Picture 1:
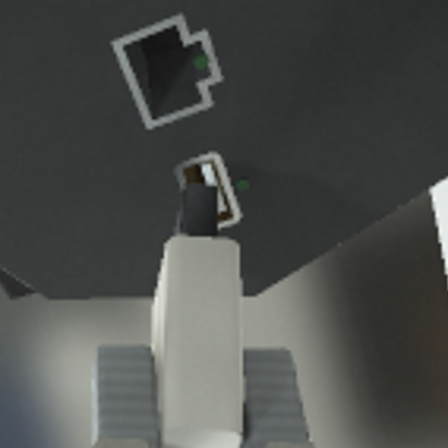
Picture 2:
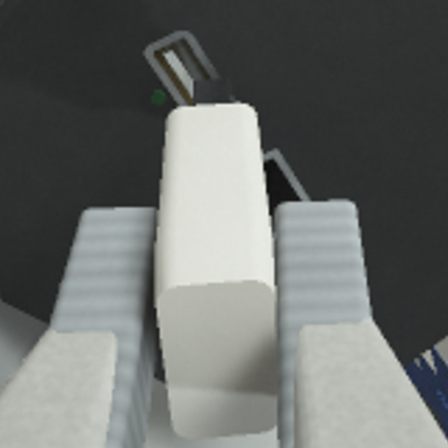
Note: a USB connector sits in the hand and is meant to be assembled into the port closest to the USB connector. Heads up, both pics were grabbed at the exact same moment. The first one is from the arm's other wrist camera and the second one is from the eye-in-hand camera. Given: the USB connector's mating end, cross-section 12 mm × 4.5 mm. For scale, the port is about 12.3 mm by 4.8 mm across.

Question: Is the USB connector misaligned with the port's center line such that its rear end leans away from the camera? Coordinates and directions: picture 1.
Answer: Yes
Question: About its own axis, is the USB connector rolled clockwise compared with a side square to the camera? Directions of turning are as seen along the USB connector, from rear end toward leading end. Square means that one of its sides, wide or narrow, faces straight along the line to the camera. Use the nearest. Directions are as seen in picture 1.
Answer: Yes
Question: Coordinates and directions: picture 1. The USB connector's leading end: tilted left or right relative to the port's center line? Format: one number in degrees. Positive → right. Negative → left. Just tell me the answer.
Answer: 6
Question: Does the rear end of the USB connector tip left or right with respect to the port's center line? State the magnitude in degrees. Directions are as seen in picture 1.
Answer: 6° left
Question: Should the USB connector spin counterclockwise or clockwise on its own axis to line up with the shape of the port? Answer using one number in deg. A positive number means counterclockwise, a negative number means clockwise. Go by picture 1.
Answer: 25
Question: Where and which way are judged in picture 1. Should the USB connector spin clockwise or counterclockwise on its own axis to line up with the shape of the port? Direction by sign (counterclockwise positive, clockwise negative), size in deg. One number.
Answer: 25
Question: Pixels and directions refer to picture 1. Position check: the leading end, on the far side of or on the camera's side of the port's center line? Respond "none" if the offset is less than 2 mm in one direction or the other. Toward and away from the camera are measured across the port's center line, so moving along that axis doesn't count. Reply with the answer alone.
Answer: Camera's side
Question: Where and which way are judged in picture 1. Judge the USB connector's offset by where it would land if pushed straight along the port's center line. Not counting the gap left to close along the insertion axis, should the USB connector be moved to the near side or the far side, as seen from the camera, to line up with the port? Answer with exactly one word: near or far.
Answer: far
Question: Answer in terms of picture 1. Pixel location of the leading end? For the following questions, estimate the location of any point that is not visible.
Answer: [194, 212]
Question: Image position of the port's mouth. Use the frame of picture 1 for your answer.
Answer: [208, 194]
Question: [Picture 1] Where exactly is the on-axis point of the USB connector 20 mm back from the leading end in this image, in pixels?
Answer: [194, 322]
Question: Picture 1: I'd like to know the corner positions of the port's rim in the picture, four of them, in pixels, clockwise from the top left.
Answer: [181, 169], [213, 158], [234, 218], [204, 227]
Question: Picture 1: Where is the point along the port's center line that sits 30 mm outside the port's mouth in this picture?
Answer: [231, 342]
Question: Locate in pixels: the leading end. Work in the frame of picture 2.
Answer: [215, 122]
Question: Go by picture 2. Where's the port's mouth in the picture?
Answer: [192, 81]
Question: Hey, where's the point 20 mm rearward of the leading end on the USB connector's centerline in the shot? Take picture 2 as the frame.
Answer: [217, 212]
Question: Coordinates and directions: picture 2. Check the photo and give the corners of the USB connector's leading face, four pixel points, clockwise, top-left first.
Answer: [192, 79], [230, 77], [236, 162], [200, 164]
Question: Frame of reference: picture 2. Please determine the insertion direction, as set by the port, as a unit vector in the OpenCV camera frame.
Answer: [-0.01, -0.55, 0.84]
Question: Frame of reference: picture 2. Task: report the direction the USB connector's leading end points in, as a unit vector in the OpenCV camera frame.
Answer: [-0.08, -0.45, 0.89]
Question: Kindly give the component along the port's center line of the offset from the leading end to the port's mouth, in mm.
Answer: 6.7
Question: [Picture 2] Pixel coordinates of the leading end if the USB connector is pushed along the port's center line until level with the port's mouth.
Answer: [217, 93]
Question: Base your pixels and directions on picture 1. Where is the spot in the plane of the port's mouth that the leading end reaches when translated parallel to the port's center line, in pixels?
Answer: [190, 182]
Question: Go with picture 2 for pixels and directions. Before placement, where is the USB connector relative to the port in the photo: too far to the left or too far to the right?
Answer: It's too far to the right.
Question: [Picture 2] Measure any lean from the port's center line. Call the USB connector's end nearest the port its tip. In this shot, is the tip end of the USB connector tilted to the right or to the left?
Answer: It's tilted to the left.
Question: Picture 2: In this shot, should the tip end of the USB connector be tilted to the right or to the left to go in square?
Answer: It should be tilted to the right.
